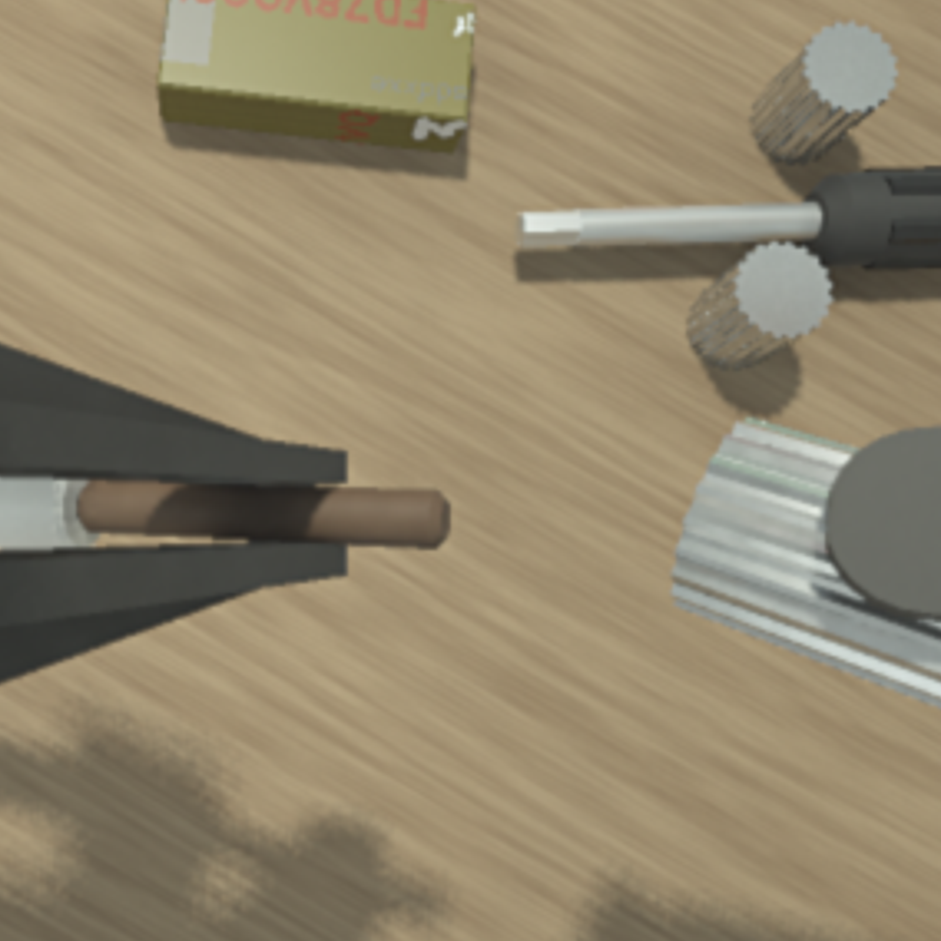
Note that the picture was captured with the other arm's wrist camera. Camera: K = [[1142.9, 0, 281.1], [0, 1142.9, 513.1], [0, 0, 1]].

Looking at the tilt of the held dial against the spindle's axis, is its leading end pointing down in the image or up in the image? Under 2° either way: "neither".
Up
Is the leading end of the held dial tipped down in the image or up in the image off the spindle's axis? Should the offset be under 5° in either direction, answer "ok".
Up
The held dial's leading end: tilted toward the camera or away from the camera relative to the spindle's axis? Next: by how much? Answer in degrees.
Away, 12°
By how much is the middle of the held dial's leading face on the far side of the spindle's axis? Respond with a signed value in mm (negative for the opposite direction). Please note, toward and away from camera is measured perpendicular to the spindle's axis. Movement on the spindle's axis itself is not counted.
4.8
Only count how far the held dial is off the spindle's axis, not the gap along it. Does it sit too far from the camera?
Yes.
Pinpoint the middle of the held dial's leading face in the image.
[714, 514]
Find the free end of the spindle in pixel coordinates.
[445, 520]
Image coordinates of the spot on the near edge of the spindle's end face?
[440, 520]
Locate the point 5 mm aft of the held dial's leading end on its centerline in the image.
[776, 534]
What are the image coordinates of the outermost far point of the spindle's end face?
[451, 520]
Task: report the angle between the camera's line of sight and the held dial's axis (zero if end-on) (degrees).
77°
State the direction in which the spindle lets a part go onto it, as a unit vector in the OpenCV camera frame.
[-0.92, -0.03, 0.38]
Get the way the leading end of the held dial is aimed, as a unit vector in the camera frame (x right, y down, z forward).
[-0.77, -0.33, 0.54]
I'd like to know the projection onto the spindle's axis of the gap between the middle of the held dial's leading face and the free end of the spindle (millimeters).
21.3 mm
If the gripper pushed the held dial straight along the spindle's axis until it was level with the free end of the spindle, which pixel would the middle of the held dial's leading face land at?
[459, 505]
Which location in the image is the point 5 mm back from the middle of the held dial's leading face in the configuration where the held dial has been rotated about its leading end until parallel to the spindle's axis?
[781, 516]
